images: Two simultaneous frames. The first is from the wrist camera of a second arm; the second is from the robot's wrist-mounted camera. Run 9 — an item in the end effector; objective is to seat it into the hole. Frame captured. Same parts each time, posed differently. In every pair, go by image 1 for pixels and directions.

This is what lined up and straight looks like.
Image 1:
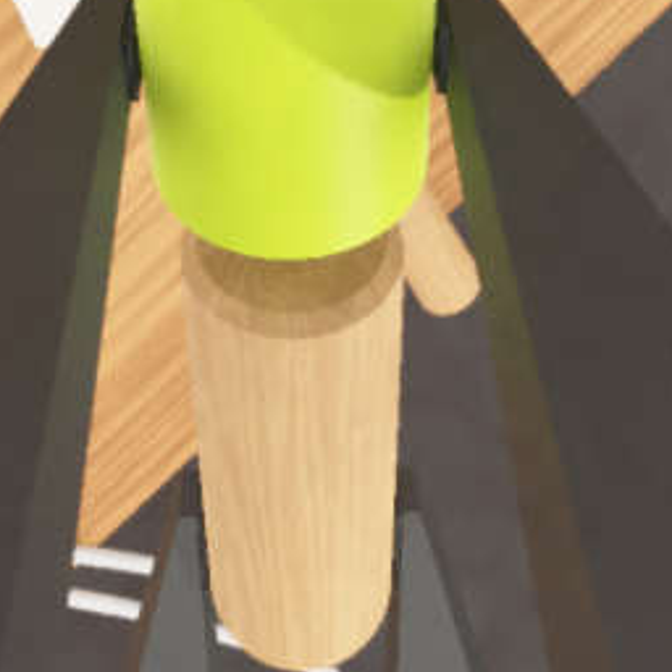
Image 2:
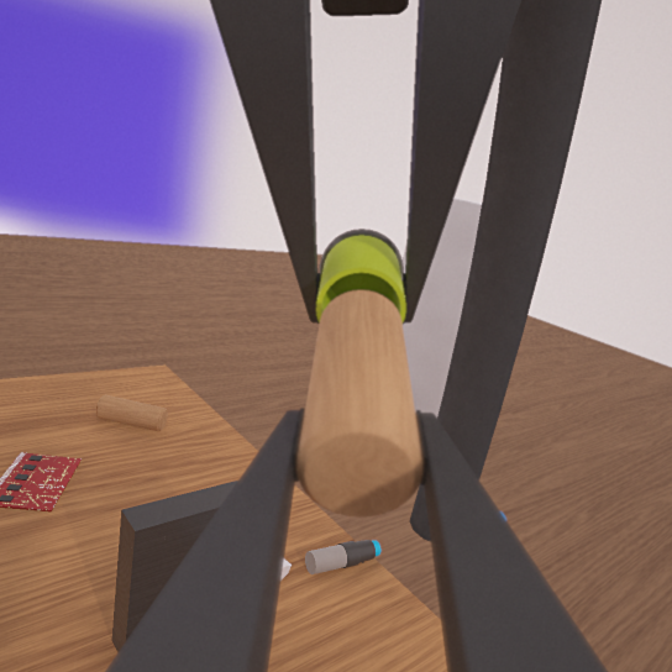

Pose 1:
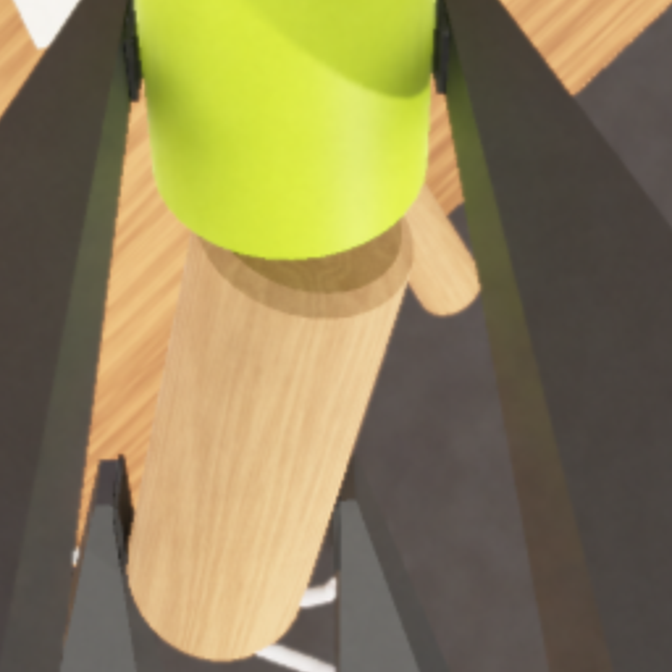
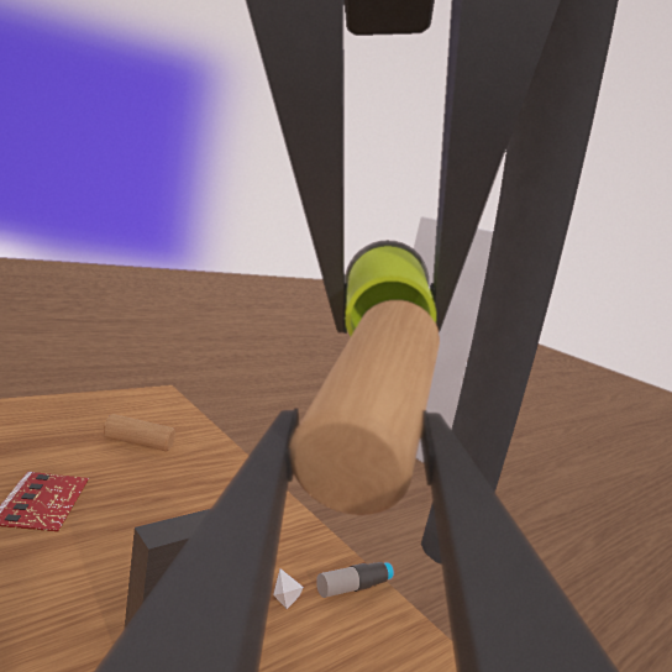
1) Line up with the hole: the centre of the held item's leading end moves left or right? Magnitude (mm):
2 mm left

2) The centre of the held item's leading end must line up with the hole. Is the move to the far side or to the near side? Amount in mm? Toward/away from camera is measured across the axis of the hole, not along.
1 mm to the near side

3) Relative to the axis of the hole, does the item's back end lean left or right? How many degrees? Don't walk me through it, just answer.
11.7° left

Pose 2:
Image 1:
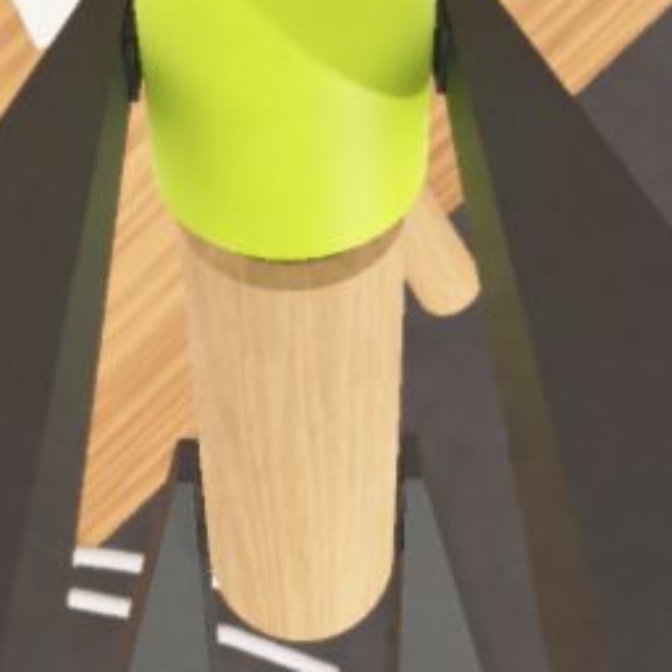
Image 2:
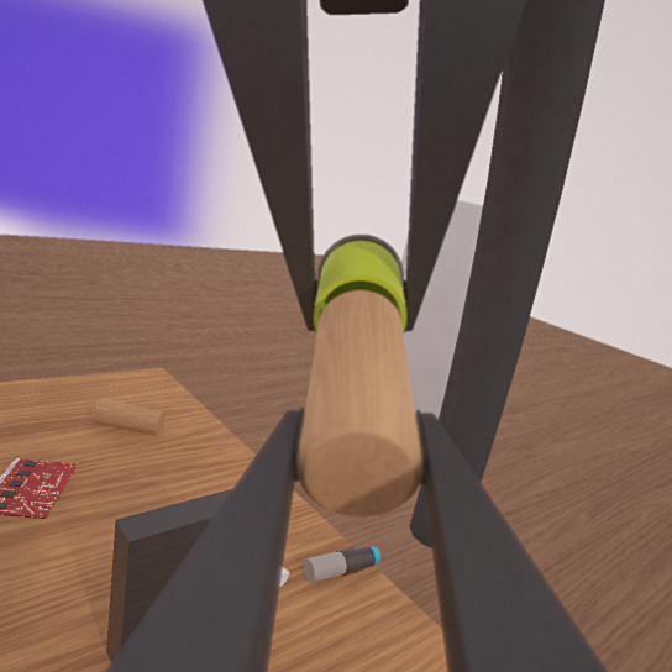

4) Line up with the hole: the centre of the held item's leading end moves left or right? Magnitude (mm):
0 mm

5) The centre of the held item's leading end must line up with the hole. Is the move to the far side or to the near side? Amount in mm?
0 mm

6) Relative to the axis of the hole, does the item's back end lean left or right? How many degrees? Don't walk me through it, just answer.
0.1° right

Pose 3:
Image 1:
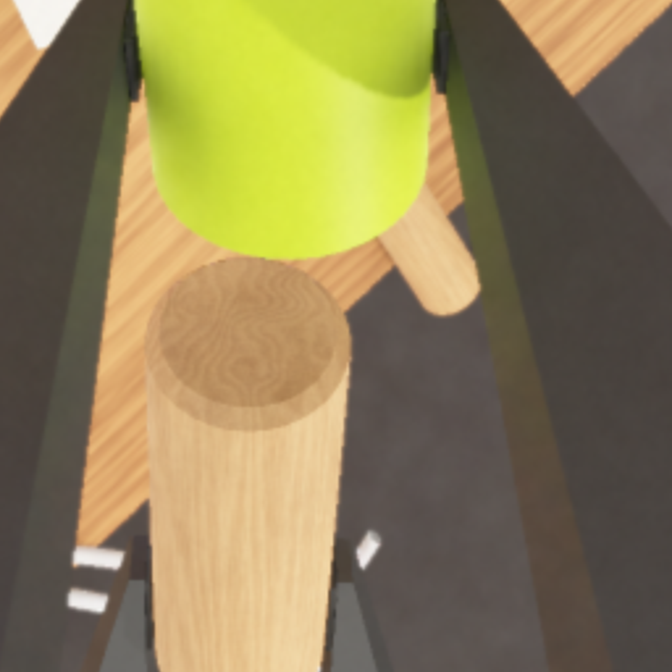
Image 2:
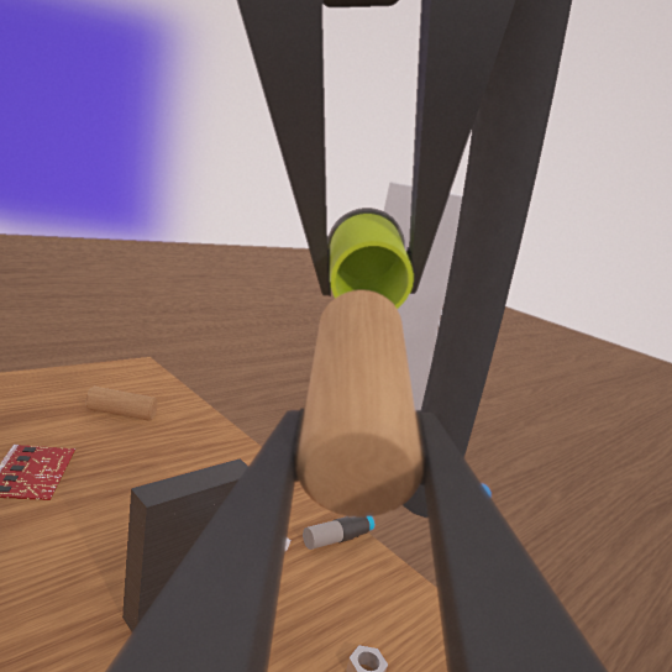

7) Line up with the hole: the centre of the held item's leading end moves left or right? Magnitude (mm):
5 mm right

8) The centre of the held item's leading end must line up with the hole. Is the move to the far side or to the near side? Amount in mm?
2 mm to the near side

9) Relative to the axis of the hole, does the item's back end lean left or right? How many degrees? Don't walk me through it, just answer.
3.3° left
